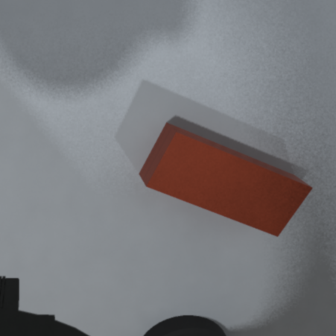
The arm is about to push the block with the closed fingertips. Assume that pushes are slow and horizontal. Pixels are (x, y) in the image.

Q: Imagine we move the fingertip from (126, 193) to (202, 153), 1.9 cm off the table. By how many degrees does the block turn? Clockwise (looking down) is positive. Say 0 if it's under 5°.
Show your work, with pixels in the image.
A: In the image, it goes mostly right.
The center of mass is at (223, 180). Projected to the push's height, it's at (226, 183).
The push's line passes above the center of mass.
Pushing right, above the center of mass, turns it clockwise.
Answer: 34
